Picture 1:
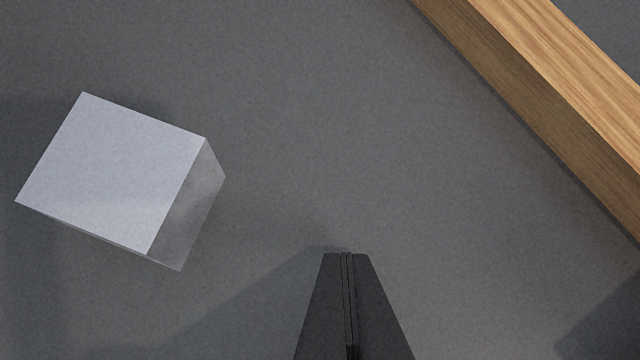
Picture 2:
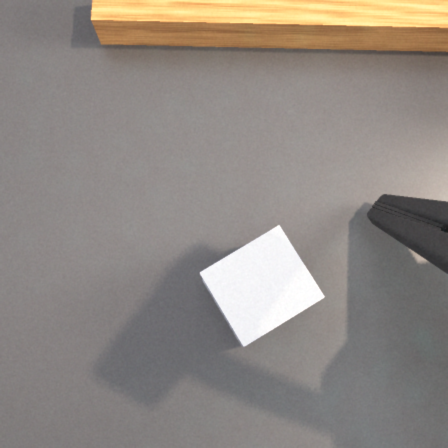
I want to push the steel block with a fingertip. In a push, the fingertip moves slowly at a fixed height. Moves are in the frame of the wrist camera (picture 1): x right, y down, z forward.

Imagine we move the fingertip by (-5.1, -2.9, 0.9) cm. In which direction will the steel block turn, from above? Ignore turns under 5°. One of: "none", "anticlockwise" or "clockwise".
anticlockwise

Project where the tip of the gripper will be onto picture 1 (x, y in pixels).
(184, 163)

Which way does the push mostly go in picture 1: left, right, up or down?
left
